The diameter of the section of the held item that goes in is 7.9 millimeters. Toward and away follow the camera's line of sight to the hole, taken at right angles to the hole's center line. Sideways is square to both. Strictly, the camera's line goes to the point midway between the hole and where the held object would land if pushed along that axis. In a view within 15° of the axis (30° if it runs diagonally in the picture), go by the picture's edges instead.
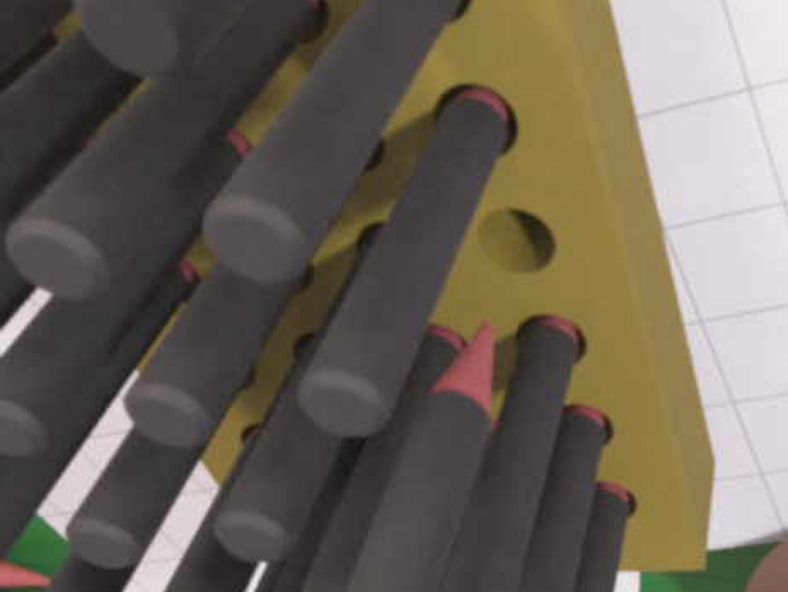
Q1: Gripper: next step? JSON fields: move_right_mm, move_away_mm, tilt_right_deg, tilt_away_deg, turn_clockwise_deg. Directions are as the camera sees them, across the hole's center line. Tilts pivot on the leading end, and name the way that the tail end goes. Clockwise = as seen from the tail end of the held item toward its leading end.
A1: {"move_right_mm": -0.2, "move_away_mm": -1.3, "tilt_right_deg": 0, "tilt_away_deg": 0, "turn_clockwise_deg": 0}
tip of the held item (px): (488, 325)
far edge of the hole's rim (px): (506, 270)
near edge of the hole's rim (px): (527, 211)
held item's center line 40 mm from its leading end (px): (399, 571)
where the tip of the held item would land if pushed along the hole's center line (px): (515, 249)
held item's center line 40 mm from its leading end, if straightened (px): (400, 570)
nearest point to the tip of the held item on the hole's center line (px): (489, 318)
